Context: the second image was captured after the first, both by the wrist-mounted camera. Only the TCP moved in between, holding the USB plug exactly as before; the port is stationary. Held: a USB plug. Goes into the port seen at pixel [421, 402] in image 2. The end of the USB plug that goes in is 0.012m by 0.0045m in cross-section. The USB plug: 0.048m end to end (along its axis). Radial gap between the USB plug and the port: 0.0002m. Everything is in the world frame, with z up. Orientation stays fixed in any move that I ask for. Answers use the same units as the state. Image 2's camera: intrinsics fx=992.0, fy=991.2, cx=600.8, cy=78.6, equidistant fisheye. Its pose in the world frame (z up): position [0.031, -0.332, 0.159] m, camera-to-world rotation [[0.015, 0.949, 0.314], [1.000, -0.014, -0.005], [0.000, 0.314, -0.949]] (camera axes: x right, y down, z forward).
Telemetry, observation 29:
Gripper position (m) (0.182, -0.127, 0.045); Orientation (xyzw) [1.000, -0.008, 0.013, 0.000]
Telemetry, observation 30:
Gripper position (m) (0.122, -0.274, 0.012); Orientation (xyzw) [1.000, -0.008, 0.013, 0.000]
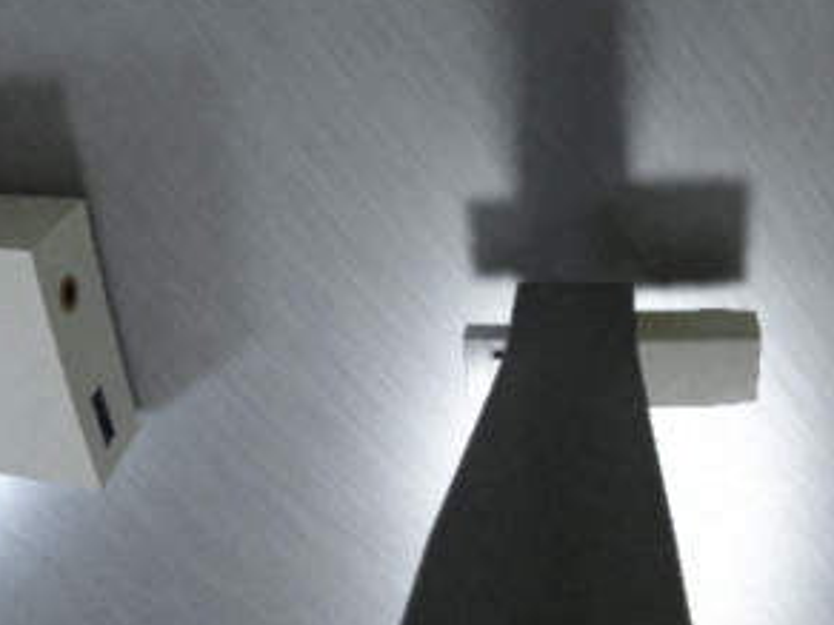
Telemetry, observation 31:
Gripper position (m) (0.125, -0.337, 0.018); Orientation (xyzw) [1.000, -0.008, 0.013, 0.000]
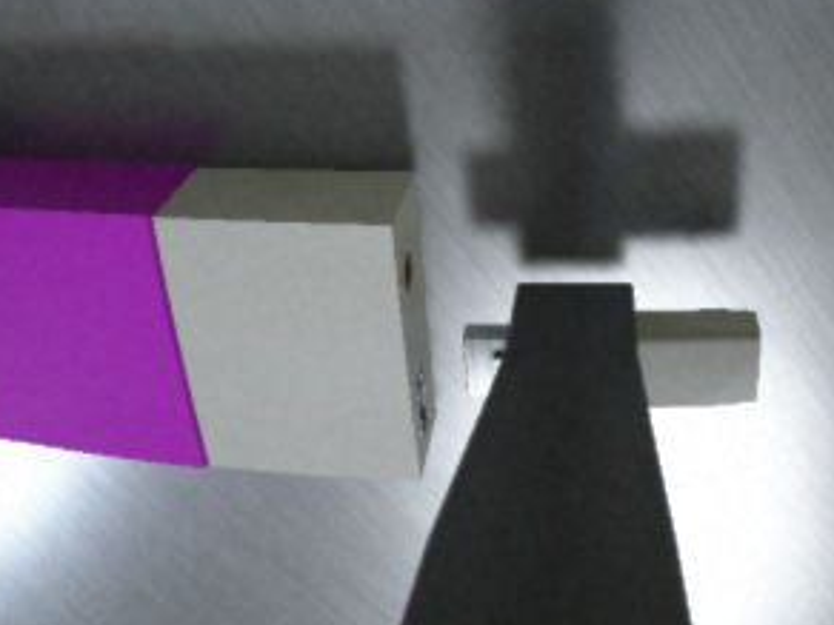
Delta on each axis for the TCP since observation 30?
(0.003, -0.063, 0.006)
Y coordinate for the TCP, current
-0.337
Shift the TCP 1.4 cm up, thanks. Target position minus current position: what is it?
(0.000, 0.000, 0.014)
